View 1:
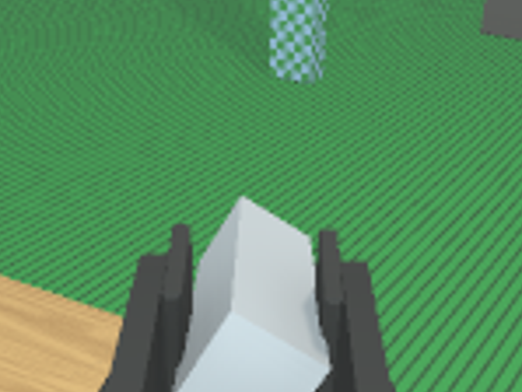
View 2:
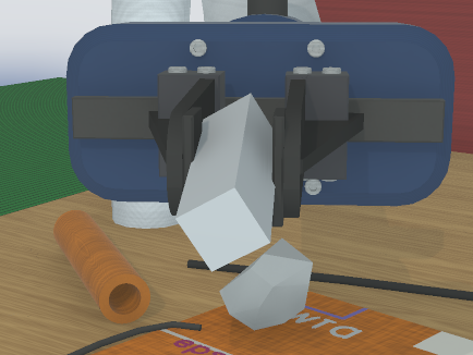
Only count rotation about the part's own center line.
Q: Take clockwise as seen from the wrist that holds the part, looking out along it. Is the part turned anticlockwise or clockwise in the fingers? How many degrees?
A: clockwise, 30°
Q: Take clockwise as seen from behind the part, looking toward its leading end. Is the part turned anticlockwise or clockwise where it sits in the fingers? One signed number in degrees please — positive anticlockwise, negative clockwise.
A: -30
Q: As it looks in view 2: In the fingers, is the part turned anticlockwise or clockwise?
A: anticlockwise
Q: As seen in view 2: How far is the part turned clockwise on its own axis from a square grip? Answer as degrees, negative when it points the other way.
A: -30
